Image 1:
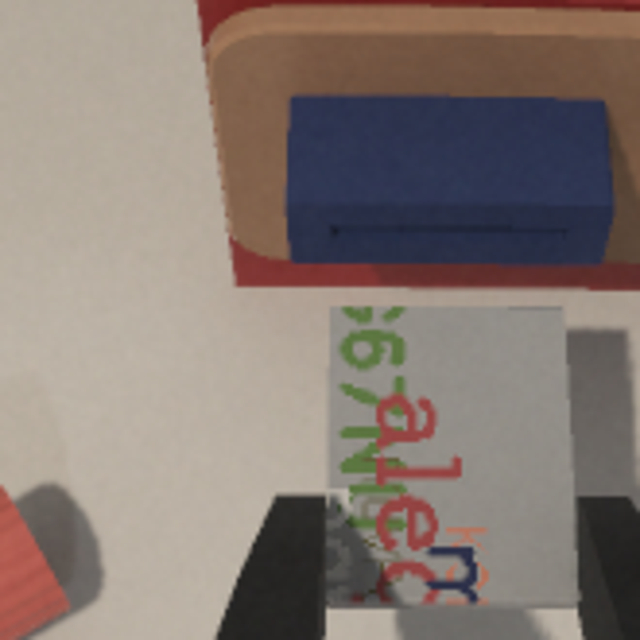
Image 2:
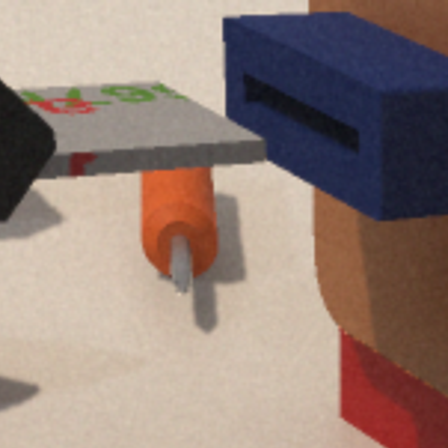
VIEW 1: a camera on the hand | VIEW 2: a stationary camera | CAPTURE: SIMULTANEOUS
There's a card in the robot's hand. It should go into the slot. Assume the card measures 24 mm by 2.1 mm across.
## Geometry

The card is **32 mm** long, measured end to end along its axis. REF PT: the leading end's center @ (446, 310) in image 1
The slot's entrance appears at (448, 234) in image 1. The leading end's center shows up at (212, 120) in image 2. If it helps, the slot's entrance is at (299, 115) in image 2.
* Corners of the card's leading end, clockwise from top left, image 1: (329, 304), (563, 306), (561, 316), (330, 314)
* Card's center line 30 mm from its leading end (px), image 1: (452, 585)
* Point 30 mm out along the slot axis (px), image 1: (454, 496)
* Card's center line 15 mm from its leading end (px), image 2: (64, 130)
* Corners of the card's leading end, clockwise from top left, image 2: (159, 81), (266, 139), (267, 162), (161, 103)
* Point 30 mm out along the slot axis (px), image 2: (6, 135)
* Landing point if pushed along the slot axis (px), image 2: (297, 115)
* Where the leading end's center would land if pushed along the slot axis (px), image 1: (445, 234)
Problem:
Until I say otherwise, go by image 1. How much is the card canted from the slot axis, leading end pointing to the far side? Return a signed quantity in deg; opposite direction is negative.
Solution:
0
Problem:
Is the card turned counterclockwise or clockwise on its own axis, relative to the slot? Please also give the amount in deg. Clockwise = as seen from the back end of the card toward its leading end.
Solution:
0°
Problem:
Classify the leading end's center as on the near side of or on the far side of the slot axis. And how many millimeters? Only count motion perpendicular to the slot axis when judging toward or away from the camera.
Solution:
0.0 mm
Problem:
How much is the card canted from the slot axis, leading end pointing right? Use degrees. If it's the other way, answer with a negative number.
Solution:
0
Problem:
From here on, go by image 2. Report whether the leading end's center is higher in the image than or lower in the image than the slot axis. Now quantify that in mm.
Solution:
Higher, 0.1 mm
